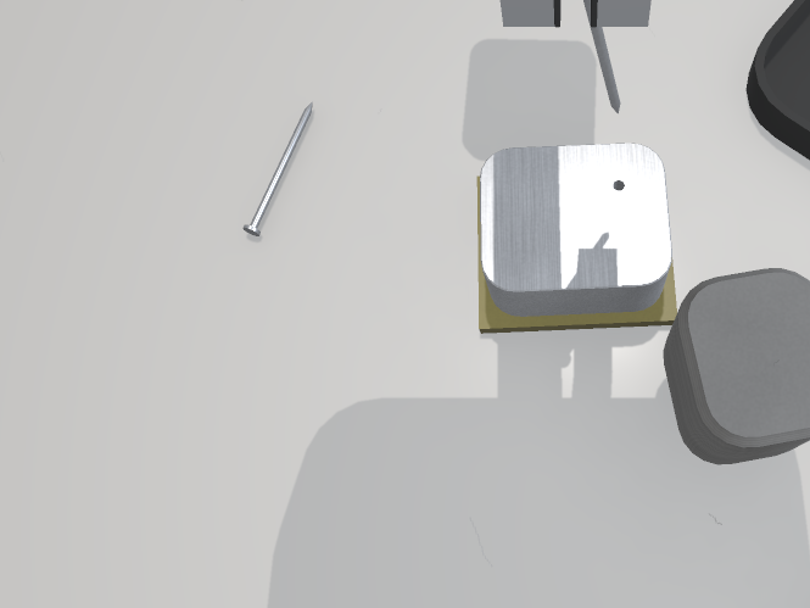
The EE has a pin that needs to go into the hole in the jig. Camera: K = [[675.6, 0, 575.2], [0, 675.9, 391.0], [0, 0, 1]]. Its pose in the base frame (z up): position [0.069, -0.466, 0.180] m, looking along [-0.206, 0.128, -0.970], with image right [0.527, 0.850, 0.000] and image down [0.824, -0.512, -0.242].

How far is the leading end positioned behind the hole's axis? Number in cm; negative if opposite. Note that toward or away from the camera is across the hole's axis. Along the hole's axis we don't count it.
-0.1

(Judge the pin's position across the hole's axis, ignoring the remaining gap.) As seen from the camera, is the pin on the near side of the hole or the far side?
near

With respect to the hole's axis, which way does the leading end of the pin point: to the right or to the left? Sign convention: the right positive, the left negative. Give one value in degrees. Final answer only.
13

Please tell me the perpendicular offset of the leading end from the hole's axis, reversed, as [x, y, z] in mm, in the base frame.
[0.3, 2.3, 0.0]

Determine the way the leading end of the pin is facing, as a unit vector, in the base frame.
[0.12, 0.18, -0.98]

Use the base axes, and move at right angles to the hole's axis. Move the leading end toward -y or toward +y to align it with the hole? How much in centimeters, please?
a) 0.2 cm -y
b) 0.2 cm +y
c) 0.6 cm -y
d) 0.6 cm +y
b

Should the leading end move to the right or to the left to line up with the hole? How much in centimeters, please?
Right, 0.2 cm

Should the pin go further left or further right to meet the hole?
right
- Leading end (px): x=617, y=113
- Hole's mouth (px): x=618, y=185
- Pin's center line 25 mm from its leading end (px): x=594, y=22
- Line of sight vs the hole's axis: 31 degrees
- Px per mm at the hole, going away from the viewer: 3.6
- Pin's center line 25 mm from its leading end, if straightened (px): x=626, y=20
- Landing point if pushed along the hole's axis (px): x=610, y=189
